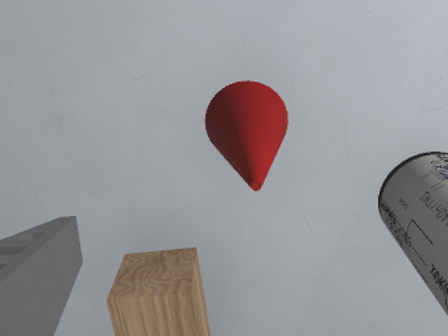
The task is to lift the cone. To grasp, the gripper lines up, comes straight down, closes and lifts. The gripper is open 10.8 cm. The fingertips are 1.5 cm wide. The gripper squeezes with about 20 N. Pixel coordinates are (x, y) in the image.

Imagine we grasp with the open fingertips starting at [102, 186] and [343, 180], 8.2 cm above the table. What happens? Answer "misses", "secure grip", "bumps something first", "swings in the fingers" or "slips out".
secure grip
